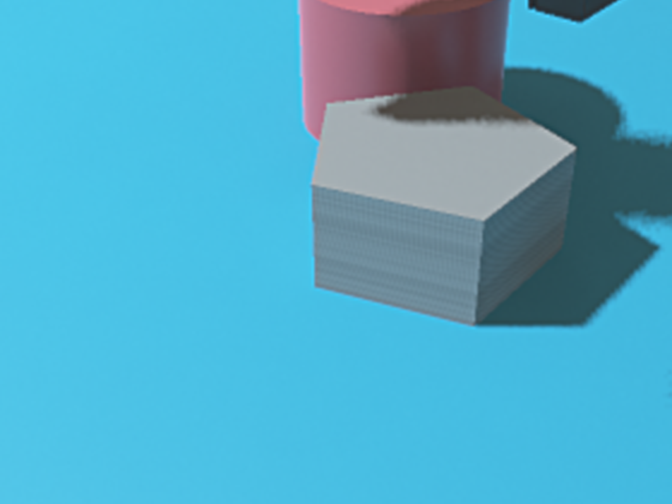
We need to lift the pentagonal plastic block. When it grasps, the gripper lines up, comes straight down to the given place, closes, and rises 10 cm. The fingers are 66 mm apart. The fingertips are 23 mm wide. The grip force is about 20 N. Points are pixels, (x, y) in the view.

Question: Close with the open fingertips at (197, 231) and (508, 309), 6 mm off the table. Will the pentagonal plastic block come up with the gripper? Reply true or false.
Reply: true
